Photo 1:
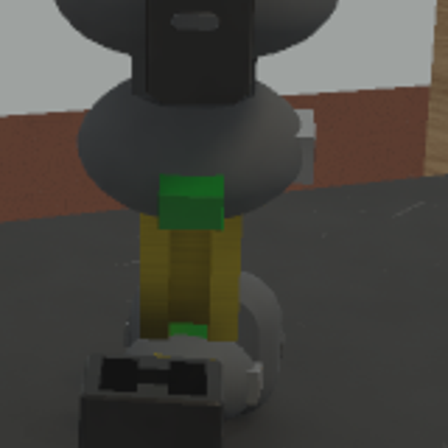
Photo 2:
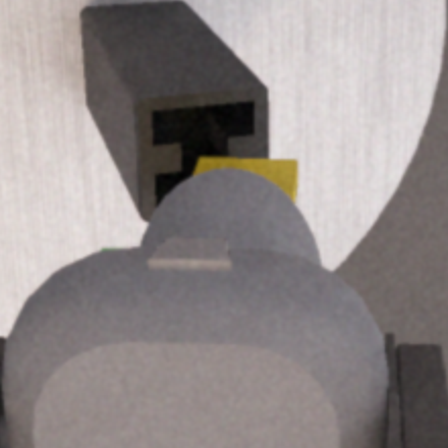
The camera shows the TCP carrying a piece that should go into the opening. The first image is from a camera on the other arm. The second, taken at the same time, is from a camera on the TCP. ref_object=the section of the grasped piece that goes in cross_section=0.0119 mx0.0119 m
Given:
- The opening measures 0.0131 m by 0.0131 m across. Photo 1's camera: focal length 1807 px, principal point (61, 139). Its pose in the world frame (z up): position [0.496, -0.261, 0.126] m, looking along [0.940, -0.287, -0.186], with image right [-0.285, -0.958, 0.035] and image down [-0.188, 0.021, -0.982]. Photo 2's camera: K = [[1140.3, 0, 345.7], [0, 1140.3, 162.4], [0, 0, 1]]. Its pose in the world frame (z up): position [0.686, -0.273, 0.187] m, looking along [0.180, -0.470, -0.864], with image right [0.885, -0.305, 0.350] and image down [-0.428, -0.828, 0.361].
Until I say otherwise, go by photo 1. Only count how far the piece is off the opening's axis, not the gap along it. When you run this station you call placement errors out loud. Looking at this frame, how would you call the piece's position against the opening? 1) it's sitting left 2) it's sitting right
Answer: 2
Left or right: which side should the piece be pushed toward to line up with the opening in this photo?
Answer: left
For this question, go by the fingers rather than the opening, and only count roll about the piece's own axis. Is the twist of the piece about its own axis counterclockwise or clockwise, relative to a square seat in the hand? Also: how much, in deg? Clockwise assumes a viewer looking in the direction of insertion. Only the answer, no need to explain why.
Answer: 0.0°
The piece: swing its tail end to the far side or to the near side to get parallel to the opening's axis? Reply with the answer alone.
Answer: far side
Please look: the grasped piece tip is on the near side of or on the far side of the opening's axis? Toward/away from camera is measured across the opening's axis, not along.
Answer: far side
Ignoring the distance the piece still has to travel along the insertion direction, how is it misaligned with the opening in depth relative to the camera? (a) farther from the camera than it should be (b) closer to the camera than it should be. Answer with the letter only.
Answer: a
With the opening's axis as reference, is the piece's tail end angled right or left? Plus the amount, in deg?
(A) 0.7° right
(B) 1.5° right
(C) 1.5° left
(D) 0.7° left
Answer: C
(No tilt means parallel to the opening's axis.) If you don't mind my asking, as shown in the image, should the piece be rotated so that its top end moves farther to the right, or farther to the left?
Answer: Its top end should move 1.5° farther to the right.
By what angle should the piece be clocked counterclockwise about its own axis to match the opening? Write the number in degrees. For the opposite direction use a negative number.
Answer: 0.0
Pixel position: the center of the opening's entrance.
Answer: (153, 376)
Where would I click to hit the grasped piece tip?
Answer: (188, 312)
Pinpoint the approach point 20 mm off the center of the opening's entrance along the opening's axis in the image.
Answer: (160, 218)
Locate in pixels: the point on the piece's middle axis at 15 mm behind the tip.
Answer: (190, 212)
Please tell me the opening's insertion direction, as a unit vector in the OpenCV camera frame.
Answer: [-0.03, 0.98, 0.19]
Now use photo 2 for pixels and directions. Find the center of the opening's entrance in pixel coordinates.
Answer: (205, 154)
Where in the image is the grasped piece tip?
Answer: (250, 202)
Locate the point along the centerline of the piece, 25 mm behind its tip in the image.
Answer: (229, 294)
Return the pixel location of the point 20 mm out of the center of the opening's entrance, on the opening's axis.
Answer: (248, 218)
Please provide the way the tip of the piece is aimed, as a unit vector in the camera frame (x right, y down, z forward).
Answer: [0.01, -0.35, 0.94]
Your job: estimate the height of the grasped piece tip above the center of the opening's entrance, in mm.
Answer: 7.3 mm
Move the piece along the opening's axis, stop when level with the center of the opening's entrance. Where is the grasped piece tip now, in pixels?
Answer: (234, 179)
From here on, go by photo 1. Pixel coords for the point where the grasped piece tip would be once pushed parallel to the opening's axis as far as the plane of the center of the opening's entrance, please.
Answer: (185, 368)
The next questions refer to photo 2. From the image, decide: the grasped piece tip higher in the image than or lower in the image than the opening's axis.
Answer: lower
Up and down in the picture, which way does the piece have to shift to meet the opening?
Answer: Up
